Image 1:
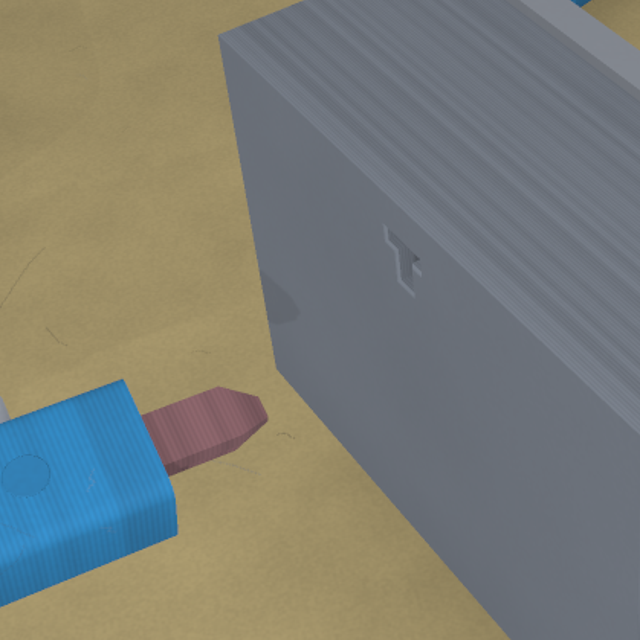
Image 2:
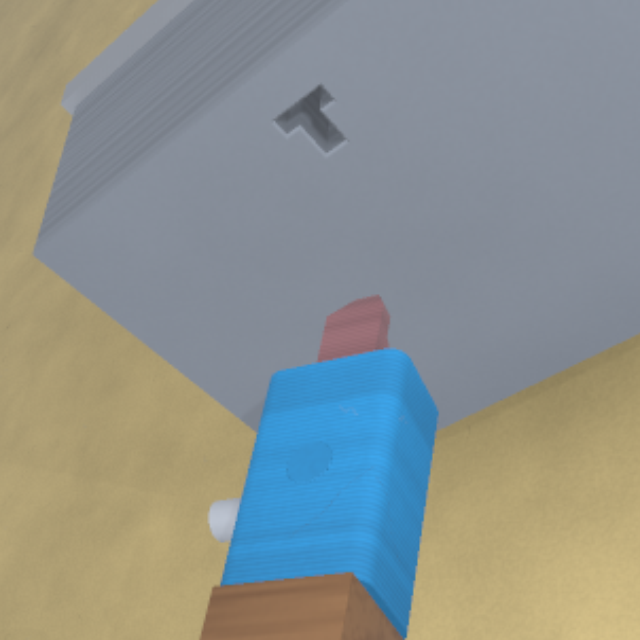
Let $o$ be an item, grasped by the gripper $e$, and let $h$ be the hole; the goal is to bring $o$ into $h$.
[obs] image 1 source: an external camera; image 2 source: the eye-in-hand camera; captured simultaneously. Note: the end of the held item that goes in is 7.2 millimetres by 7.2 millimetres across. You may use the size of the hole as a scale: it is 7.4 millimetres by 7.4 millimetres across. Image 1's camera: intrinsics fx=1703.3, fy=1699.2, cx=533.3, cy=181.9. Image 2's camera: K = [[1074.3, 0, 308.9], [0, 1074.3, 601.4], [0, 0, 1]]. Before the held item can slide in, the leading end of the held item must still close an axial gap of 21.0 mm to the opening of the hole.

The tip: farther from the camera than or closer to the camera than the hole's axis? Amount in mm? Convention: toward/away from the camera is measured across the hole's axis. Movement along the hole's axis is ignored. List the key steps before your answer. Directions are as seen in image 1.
Image 1: tip at (263, 413), hole at (403, 265)
Image 2: tip at (372, 306), hole at (316, 127)
Let g be the gap along the axis, d the offset away from image 1's camera, and s the offset downward in image 1
s ≈ 8.1 mm
In image 1 it looks 22.6 mm out along the axis: 0.93 g + 0.36 d - 0.01 s = 22.6
In image 2 it looks 18.6 mm out along the axis: 0.56 g + 0.83 d - 0.03 s = 18.6
Solving: g = 21.1 mm, d = 8.5 mm
Answer: farther, 8.5 mm
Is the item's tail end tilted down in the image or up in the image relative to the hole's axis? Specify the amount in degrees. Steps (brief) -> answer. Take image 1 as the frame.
Tip at (263, 413)
30 mm back along its center line: (13, 509)
If it were straight, that would be at (26, 535)
The difference has a component of 29.0 px up in the image
At about 8.96 px/mm, that's 29.0 / 8.96 = 3.2 mm
Its tail end leans asin(3.2 / 30) = 6° that way, so its tip points down in the image
Answer: up, 6°
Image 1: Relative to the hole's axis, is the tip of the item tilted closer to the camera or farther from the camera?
closer
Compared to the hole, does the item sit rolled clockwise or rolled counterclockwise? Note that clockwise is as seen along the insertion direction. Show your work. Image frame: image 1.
Across its tip, its midline runs from (258, 403) to (268, 423)
Matched to the hole, that would run from (258, 405) to (268, 421)
So it's rolled about 15° clockwise
Answer: clockwise
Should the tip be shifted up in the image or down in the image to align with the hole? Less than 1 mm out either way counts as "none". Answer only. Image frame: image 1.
up
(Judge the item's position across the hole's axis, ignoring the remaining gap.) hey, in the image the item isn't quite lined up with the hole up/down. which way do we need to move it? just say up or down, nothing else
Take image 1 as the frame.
up
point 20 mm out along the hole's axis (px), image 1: (257, 338)
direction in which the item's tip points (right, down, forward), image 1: [0.87, -0.31, 0.39]
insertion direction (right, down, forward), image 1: [0.81, -0.40, 0.44]
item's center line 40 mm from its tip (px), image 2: (316, 595)
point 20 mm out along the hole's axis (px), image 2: (306, 235)
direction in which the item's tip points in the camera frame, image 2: [0.17, -0.86, 0.48]
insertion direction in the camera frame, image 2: [0.06, -0.84, 0.53]
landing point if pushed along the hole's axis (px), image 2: (376, 192)
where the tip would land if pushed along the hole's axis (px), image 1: (411, 336)
